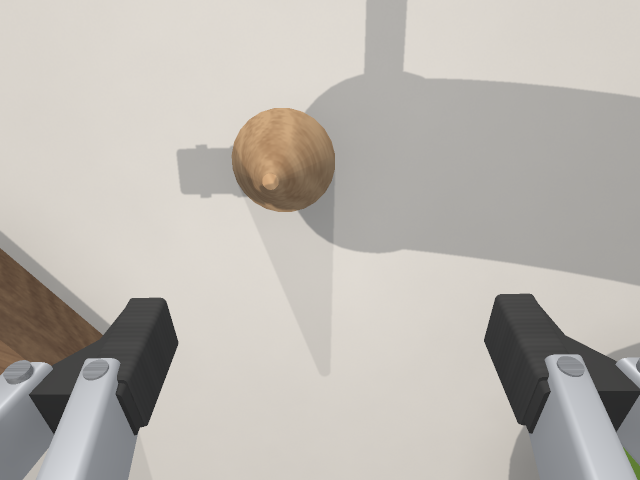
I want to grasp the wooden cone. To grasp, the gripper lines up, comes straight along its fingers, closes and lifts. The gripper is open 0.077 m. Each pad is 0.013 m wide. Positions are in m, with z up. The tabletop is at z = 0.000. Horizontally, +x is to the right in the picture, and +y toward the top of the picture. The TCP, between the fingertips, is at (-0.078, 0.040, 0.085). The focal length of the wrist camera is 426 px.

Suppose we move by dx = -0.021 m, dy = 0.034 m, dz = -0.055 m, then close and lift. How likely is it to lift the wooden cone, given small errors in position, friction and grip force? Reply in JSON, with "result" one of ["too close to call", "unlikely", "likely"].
{"result": "too close to call"}
